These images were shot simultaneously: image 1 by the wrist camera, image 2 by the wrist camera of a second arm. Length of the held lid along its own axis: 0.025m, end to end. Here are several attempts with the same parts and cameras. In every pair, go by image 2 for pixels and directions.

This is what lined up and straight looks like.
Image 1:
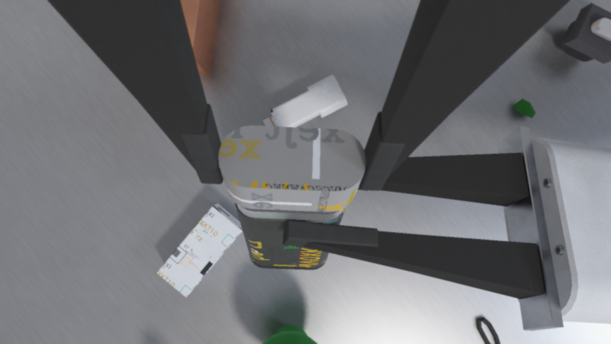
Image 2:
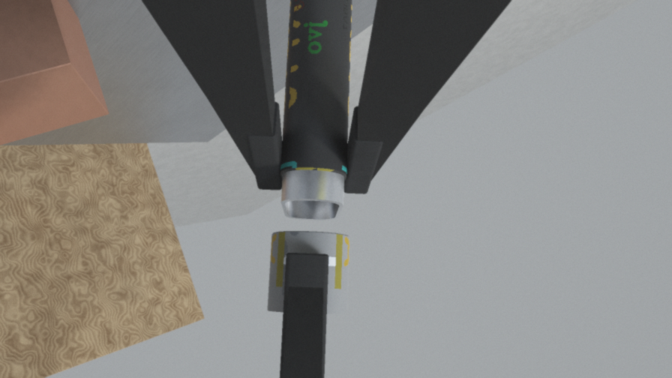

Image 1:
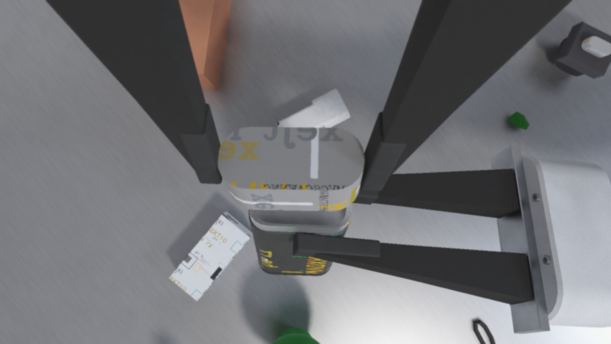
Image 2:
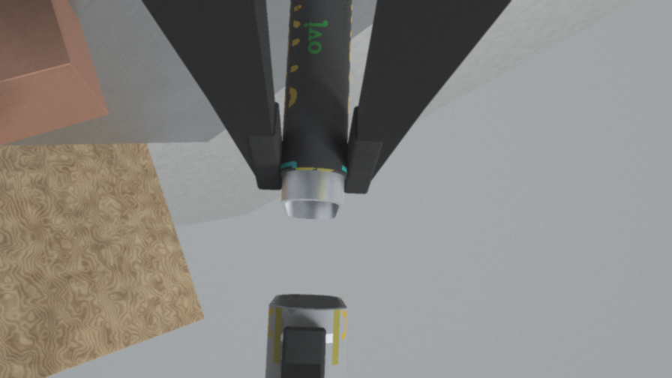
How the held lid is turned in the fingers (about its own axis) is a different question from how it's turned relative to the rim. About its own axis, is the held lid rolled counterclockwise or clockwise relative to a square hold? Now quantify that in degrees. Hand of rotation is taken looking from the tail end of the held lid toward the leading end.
0.0°
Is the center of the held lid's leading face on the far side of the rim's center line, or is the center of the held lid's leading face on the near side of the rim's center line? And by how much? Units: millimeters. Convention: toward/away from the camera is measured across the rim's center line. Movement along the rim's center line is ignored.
far side, 3.9 mm
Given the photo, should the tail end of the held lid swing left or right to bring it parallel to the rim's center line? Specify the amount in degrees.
left, 0.1°
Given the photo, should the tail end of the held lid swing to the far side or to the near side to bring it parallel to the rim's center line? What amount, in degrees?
near side, 4.1°
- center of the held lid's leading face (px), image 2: (308, 300)
